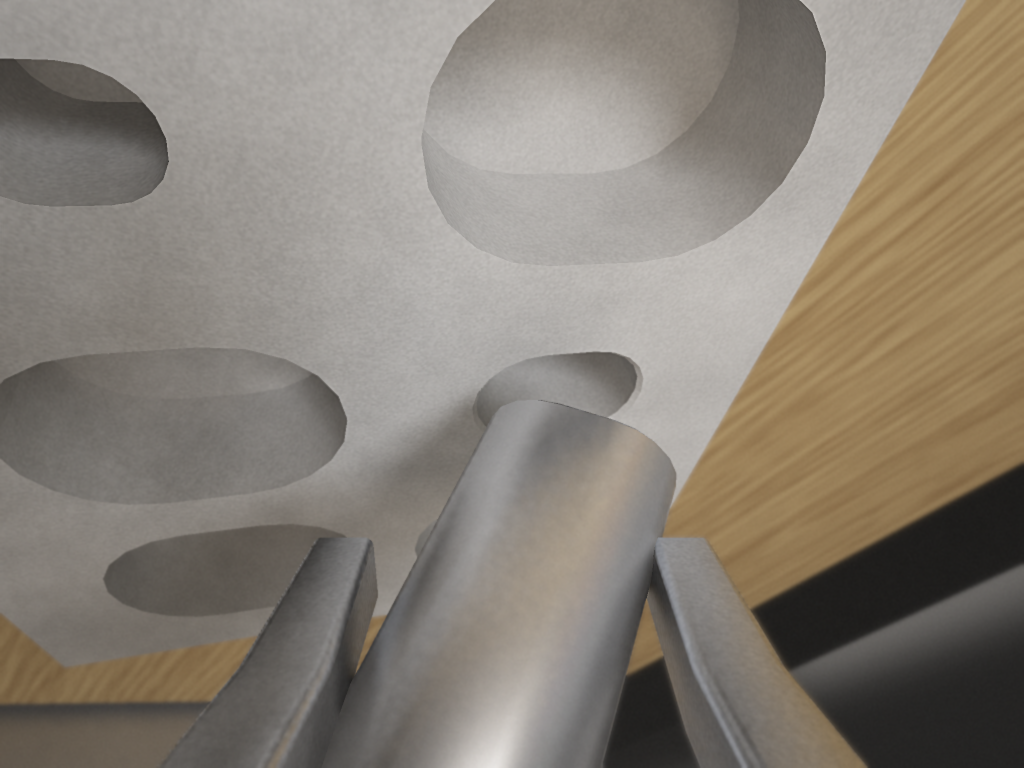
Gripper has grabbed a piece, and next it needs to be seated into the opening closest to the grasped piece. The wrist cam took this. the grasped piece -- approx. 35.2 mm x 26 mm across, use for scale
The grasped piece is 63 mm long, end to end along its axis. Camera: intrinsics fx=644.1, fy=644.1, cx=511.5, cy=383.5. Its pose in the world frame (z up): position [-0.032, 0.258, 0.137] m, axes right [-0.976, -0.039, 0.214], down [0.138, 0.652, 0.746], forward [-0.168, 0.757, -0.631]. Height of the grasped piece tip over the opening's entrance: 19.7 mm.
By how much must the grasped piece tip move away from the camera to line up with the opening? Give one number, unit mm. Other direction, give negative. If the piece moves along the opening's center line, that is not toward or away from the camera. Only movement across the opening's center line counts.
9
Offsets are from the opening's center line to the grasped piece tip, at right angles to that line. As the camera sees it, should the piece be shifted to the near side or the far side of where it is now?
the far side
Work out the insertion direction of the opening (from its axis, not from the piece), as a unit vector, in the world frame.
[0.00, 0.00, -1.00]
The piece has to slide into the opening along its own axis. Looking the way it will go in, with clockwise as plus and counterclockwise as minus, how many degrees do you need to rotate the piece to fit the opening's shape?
+7°
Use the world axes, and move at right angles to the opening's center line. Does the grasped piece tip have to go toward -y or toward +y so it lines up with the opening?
+y
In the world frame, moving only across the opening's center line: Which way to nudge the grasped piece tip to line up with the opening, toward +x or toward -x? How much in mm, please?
-x, 2 mm
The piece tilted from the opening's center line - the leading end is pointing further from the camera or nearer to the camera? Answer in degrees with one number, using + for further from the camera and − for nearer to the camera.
11
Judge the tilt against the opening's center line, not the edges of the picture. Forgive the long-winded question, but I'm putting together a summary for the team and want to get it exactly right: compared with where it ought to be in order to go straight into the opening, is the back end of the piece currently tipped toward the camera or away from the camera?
Toward
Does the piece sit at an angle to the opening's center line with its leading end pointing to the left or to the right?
Right
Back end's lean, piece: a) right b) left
b
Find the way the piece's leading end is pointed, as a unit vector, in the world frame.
[-0.56, 0.00, -0.83]
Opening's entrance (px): [559, 399]
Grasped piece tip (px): [581, 452]
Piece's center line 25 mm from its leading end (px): [533, 572]
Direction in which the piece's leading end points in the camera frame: [0.37, -0.70, 0.62]
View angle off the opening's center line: 53°
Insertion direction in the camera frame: [-0.21, -0.75, 0.63]
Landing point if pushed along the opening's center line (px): [553, 373]
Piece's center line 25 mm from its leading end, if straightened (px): [625, 581]
